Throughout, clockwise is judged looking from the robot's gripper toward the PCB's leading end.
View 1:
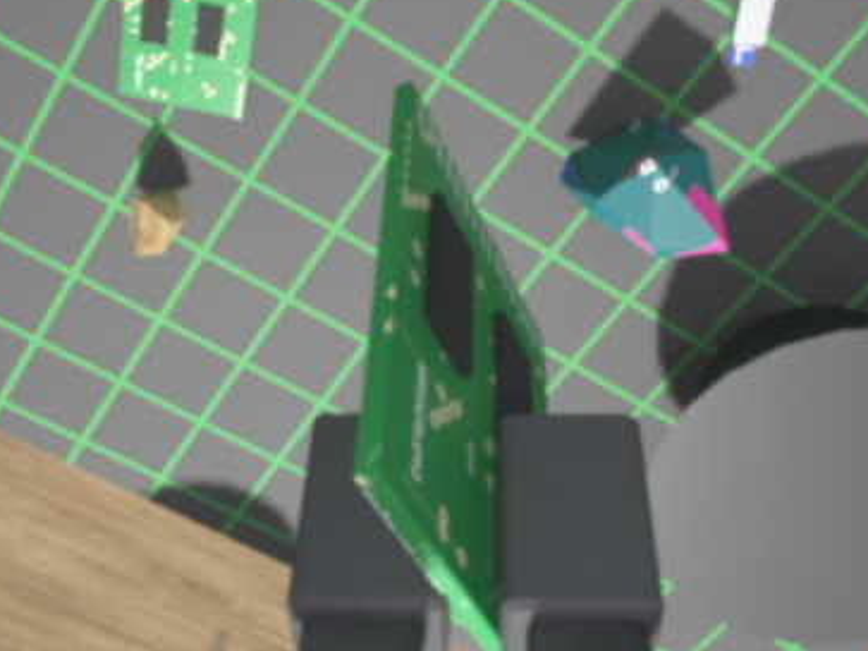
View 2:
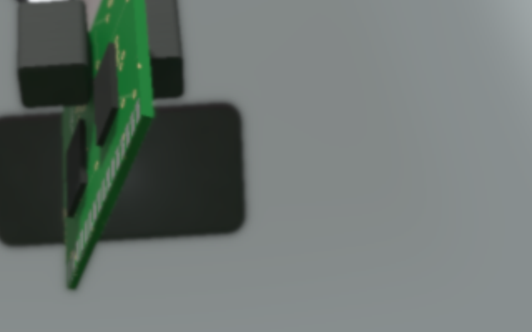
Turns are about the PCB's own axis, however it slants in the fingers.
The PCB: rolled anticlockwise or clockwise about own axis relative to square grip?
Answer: Anticlockwise
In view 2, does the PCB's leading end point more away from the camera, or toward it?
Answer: Toward
